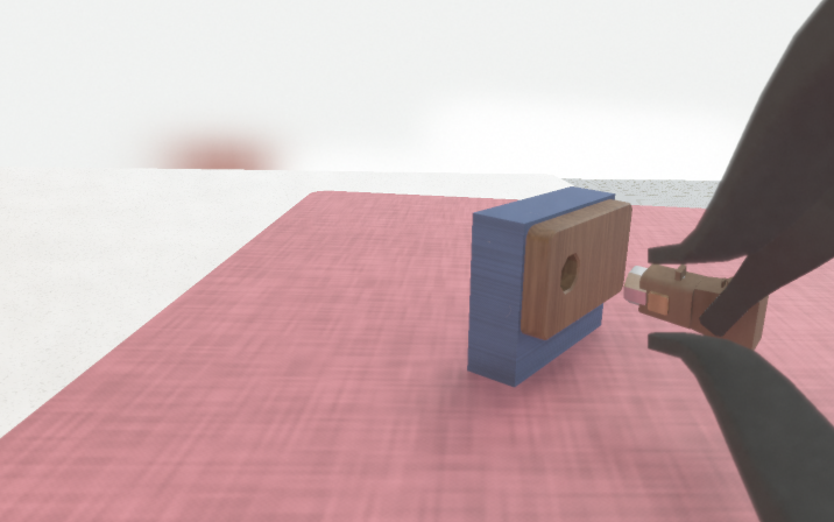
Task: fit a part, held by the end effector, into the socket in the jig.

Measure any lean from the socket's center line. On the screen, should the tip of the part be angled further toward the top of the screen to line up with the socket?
No
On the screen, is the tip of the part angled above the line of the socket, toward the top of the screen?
Yes
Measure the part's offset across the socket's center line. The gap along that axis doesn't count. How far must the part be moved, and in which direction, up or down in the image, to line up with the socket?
1.7 mm down
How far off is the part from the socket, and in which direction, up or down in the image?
1.7 mm up
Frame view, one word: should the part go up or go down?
down
